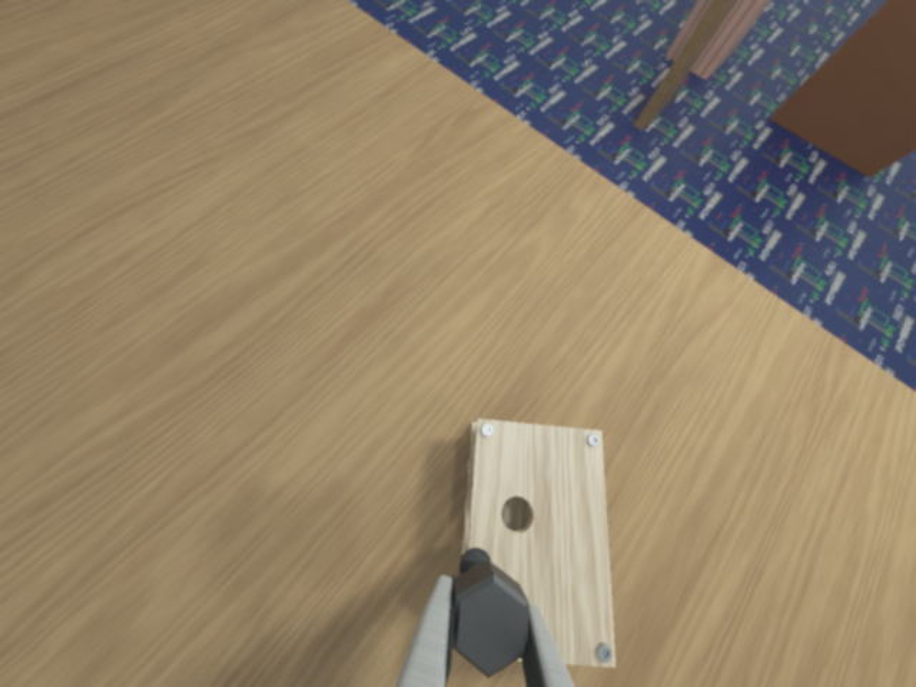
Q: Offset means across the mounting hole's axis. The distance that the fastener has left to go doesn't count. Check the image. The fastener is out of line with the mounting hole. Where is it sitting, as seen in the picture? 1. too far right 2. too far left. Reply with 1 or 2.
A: 2
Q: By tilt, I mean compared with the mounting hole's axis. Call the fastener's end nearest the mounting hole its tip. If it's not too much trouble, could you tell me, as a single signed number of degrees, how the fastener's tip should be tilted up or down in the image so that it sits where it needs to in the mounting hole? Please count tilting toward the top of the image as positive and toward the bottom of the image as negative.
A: -3°
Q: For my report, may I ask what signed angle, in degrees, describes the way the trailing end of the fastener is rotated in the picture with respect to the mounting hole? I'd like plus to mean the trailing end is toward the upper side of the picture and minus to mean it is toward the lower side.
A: -3°
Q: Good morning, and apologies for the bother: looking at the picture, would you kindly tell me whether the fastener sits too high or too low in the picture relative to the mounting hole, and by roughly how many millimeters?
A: Too low, by 21 mm
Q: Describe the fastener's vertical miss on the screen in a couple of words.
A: Too far down
